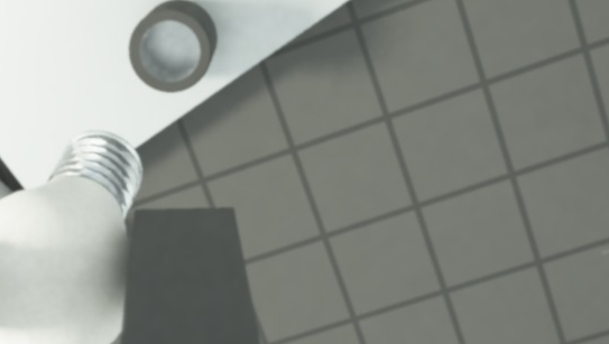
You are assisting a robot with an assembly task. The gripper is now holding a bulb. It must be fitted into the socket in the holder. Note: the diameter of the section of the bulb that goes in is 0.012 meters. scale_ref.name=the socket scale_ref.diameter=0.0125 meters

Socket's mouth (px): (169, 51)
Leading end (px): (104, 163)
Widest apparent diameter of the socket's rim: 61 px
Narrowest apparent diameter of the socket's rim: 60 px
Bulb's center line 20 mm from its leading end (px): (61, 249)
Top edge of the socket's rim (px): (169, 20)
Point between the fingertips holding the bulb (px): (49, 246)
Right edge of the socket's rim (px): (200, 52)
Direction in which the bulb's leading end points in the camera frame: [0.21, -0.59, 0.78]
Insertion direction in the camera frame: [0.09, -0.30, 0.95]

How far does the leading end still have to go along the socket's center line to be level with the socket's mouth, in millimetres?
Hard to tell from nearly end-on: probably 64 to 86 mm. A look from the side would help.
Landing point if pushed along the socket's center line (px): (157, 79)
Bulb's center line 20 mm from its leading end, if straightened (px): (78, 203)

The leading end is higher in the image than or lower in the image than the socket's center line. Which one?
Lower

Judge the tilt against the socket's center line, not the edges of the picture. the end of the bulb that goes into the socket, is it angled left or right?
right

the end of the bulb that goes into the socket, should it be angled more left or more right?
left

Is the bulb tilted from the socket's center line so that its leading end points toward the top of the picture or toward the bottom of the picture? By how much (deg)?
19.2° up

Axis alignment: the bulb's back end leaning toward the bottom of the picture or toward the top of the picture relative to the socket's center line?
Down

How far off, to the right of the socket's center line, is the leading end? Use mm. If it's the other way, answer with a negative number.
-2.5

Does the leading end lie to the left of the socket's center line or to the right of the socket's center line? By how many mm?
2.5 mm left
